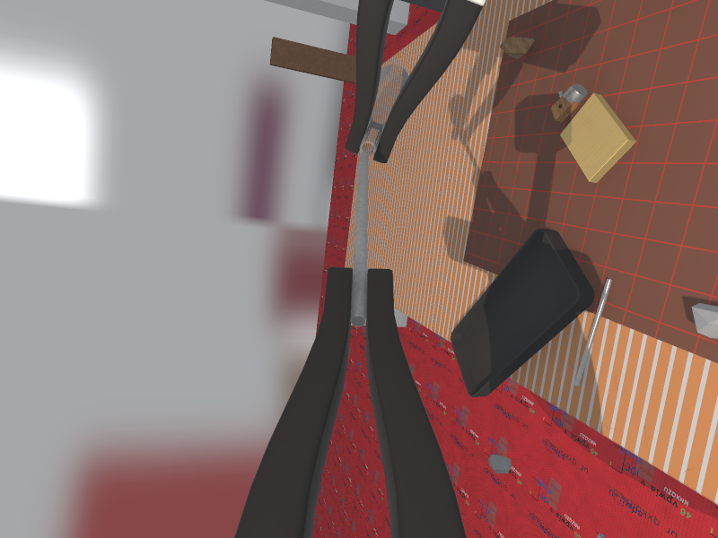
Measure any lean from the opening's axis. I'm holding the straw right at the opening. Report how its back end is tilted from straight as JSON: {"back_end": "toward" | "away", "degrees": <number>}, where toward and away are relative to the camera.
{"back_end": "toward", "degrees": 3}

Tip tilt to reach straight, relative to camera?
3° toward the camera.

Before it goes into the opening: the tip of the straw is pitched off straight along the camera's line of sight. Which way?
Away from the lens

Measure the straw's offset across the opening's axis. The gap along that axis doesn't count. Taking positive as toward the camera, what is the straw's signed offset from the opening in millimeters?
+2 mm

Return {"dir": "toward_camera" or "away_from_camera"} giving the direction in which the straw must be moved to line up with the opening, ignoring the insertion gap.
{"dir": "away_from_camera"}

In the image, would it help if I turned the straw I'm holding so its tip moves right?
Yes
